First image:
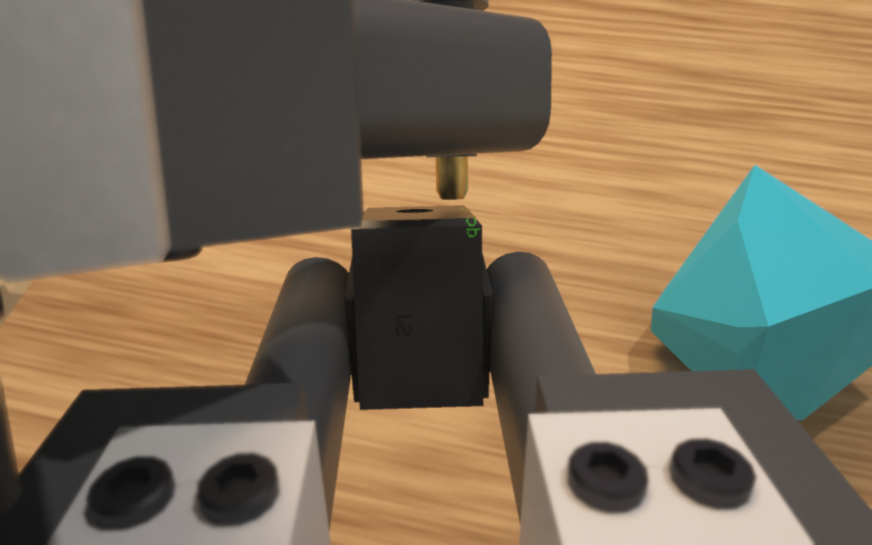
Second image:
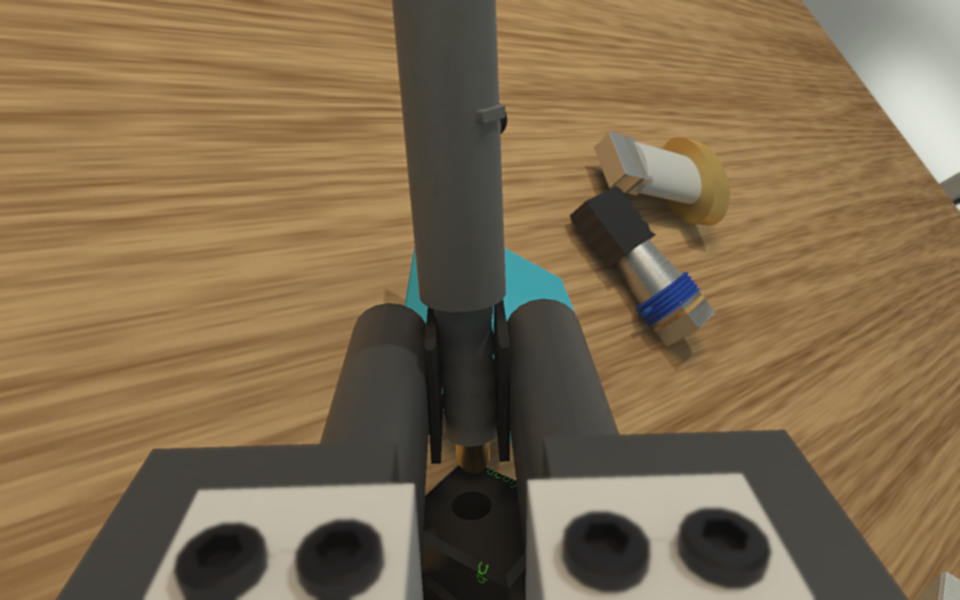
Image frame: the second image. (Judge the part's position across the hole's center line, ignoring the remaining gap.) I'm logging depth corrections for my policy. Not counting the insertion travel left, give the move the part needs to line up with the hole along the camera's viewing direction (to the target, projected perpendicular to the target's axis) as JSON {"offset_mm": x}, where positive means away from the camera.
{"offset_mm": -7.2}
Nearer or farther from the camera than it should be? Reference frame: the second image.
farther
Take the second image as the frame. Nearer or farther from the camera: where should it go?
nearer
